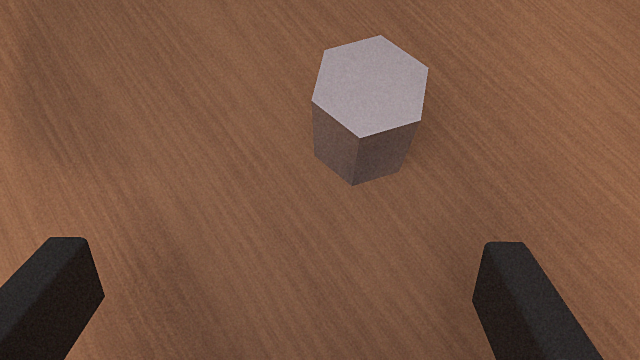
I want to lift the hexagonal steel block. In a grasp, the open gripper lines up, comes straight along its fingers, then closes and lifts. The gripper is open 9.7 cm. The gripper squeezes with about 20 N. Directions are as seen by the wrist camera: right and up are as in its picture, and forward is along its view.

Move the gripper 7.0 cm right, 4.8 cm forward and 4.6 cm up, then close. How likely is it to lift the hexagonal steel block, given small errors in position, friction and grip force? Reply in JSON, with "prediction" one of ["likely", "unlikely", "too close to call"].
{"prediction": "unlikely"}
